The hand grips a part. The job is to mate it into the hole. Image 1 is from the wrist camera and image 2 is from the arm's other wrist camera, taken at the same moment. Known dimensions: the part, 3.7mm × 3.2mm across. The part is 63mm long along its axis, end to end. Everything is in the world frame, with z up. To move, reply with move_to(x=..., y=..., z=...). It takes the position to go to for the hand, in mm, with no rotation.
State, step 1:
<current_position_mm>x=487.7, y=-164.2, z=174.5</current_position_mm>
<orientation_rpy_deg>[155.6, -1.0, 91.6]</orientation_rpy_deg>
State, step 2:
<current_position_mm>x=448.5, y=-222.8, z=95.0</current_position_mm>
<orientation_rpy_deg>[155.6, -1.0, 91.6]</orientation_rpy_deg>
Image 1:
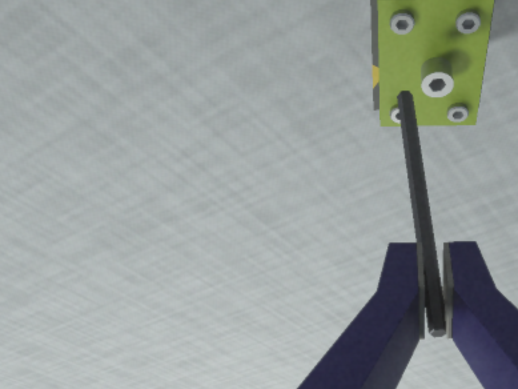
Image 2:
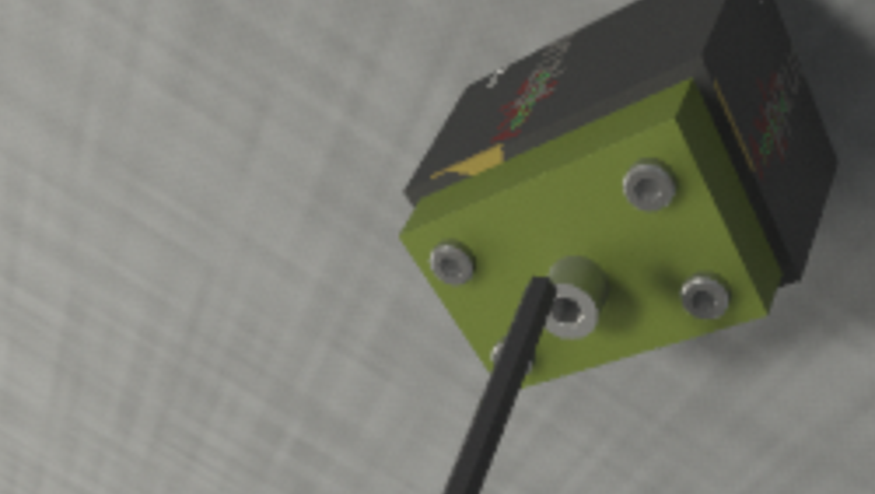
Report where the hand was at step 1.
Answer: x=487.7, y=-164.2, z=174.5

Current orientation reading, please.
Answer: [155.6, -1.0, 91.6]

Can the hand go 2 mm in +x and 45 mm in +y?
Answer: move_to(x=450.5, y=-177.8, z=95.0)

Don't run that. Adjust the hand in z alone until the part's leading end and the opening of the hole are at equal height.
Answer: move_to(x=448.5, y=-222.8, z=86.7)
